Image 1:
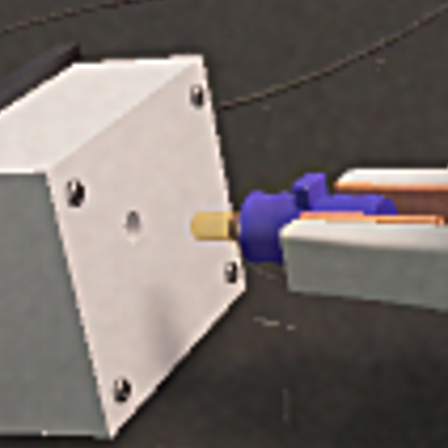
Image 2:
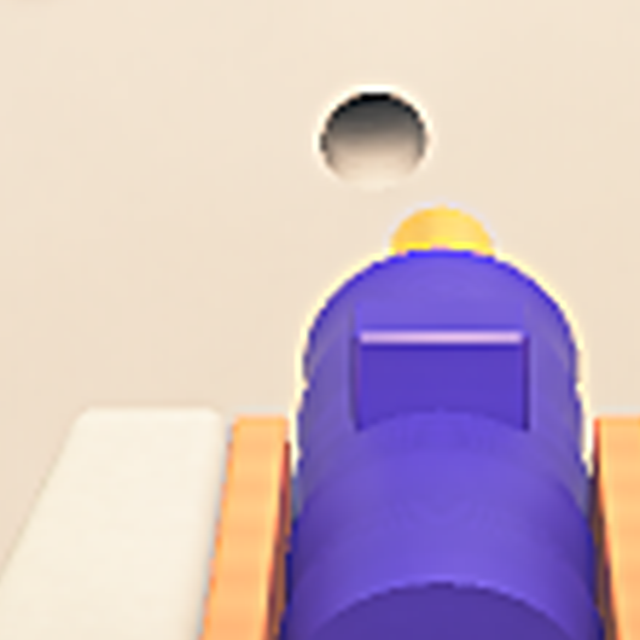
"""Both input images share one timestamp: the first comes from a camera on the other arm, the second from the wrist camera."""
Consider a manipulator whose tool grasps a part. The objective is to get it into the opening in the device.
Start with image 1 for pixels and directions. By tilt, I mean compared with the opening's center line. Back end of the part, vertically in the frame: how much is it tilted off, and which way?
3°, down

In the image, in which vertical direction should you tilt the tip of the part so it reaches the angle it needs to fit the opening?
Down

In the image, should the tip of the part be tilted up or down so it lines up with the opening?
down

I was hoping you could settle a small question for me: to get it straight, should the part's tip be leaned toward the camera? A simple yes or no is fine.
Yes

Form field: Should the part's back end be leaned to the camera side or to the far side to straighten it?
The back end should be leaned 5° to the far side.

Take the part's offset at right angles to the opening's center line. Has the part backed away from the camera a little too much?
Yes

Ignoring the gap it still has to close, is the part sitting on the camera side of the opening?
No
